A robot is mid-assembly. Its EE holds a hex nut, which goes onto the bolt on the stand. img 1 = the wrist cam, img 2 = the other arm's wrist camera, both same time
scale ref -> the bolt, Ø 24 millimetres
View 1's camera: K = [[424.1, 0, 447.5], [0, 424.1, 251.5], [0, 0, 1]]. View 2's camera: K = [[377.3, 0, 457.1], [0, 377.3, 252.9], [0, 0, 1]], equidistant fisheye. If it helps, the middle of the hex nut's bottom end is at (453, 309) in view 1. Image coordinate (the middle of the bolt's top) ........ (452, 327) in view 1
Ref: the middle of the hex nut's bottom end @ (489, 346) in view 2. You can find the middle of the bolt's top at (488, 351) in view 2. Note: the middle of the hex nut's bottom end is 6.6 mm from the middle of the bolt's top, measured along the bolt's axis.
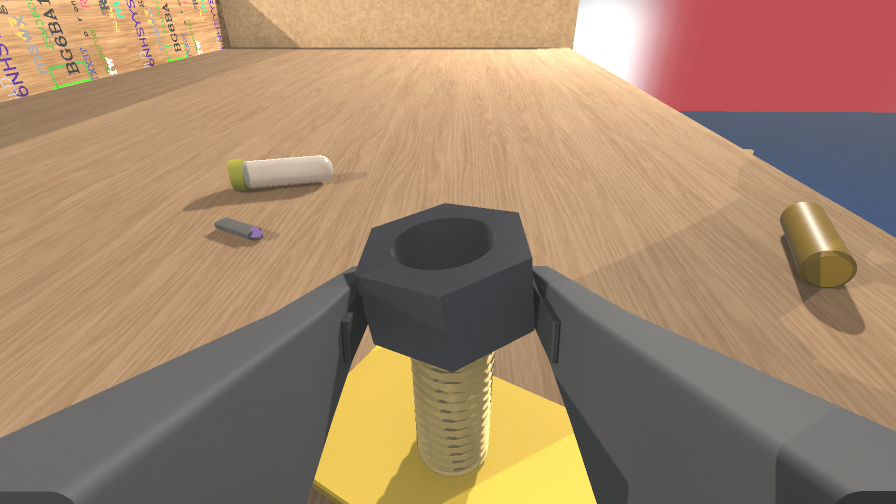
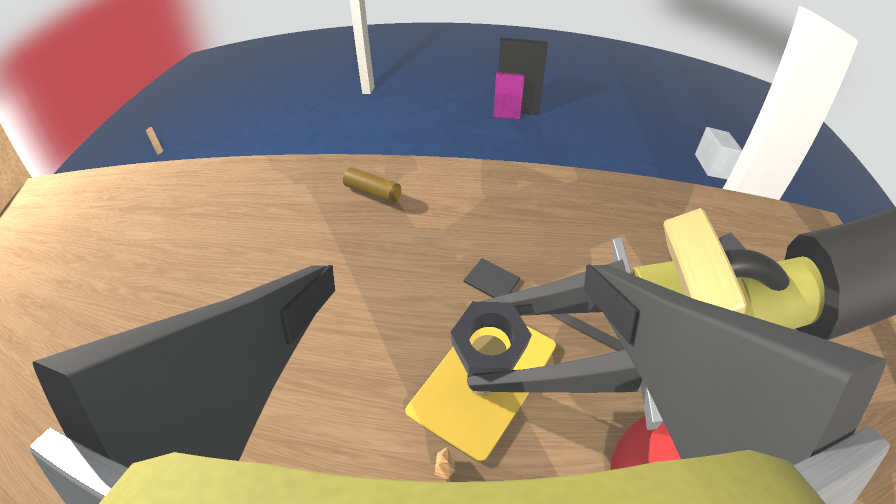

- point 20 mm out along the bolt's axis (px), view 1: (452, 265)
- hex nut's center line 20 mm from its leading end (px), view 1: (443, 242)
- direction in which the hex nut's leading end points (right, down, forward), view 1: [0.13, 0.86, 0.50]
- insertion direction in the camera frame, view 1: [0.00, 0.85, 0.53]
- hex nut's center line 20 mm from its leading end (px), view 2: (491, 333)
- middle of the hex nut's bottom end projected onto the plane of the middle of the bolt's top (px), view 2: (488, 350)
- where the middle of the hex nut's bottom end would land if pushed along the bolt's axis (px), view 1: (453, 328)
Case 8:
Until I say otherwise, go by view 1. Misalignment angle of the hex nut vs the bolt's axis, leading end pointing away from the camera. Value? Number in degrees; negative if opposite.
-1
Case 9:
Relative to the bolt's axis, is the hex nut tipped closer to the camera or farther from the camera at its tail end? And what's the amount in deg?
farther, 1°
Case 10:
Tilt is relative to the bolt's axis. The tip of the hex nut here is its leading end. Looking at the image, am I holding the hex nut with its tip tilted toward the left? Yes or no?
No
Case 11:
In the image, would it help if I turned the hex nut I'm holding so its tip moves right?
No
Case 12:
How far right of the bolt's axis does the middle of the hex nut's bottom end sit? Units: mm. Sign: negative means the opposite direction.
0
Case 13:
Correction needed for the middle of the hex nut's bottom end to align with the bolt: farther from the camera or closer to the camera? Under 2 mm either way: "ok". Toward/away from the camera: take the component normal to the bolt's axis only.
ok
